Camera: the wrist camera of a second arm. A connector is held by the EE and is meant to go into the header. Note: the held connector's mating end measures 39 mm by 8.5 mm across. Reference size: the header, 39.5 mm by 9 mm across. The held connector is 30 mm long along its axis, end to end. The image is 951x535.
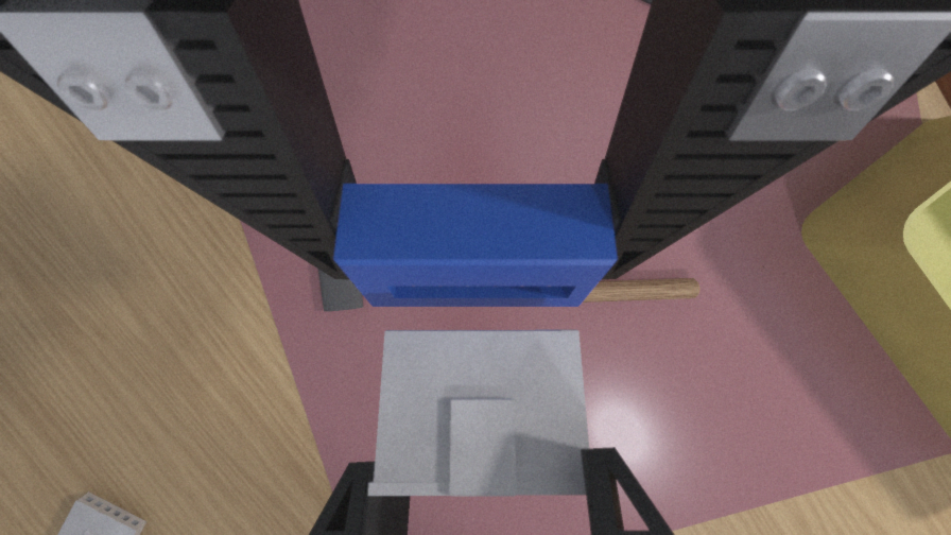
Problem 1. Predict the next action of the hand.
It's lined up and straight, so guide it straight in.

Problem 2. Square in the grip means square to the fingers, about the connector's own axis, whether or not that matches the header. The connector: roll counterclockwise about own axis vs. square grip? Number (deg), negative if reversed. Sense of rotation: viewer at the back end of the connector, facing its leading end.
-20
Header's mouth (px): (481, 292)
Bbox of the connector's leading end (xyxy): [384, 329, 578, 338]
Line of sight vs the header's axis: 72 degrees
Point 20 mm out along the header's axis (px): (481, 387)
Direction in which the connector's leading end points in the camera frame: [0.00, -0.93, 0.36]

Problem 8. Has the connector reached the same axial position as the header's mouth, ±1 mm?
No
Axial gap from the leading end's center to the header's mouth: 9.2 mm
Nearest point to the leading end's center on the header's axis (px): (481, 334)
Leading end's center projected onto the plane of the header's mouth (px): (481, 292)
